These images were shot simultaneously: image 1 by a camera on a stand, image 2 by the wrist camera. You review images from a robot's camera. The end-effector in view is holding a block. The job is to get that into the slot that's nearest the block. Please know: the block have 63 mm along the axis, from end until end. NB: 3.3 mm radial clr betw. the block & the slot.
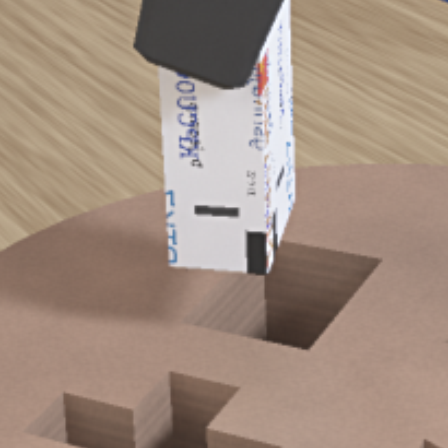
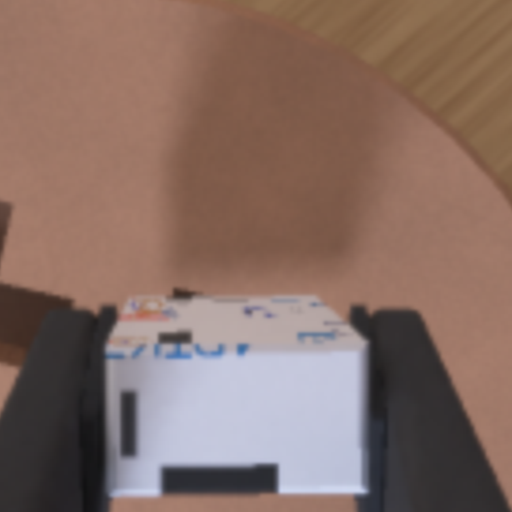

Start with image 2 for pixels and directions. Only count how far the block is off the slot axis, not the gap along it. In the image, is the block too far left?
Yes
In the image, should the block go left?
No
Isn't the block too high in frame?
Yes
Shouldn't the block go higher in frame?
No
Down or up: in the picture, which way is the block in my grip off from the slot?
up
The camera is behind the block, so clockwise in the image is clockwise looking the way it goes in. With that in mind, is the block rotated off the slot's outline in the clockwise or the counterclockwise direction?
It's rotated off in the counterclockwise direction.
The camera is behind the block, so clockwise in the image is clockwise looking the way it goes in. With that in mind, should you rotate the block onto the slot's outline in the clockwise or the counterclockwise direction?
Rotate it in the clockwise direction.
